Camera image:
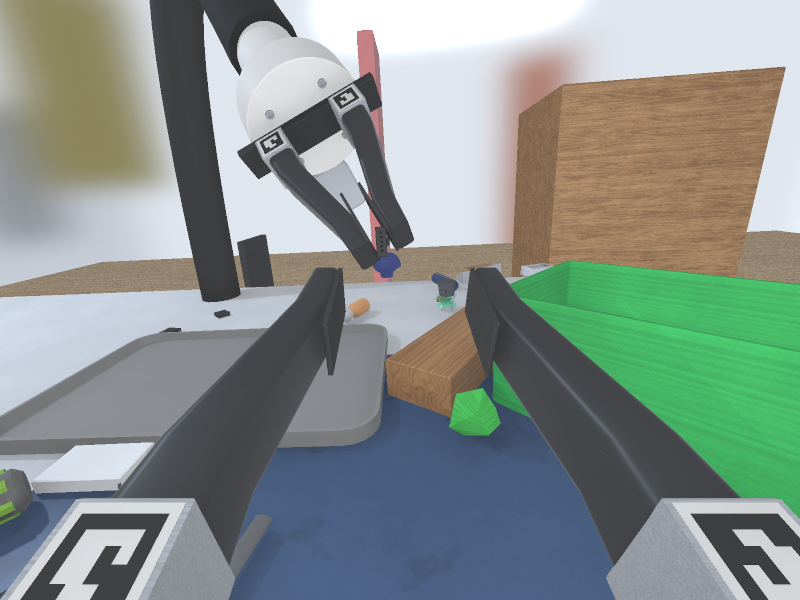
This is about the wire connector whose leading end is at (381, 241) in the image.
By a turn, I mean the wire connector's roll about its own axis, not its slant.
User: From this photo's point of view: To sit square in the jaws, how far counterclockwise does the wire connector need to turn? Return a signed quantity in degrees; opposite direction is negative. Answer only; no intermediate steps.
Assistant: 26
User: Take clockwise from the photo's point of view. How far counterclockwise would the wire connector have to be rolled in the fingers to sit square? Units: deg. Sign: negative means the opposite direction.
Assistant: 26
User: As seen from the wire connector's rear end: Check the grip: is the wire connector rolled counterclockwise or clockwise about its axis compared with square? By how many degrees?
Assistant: counterclockwise, 26 degrees
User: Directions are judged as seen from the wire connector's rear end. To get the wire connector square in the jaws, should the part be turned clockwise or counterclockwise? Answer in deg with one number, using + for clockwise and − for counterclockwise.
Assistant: 26
